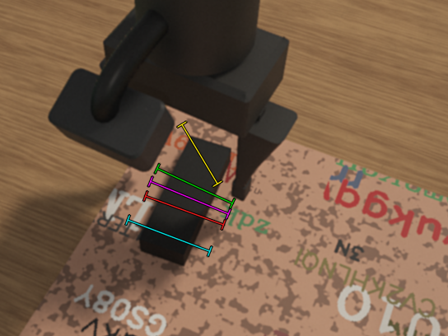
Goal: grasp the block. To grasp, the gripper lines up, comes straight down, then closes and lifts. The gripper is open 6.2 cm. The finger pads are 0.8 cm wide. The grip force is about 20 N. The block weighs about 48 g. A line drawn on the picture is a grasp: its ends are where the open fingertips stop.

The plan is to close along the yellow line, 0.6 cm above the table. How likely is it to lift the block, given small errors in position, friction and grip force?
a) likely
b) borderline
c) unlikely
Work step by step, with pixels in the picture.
Open fingertips: (181, 124) and (217, 183)
Way in: a finger hits the block at (212, 179).
Answer: c
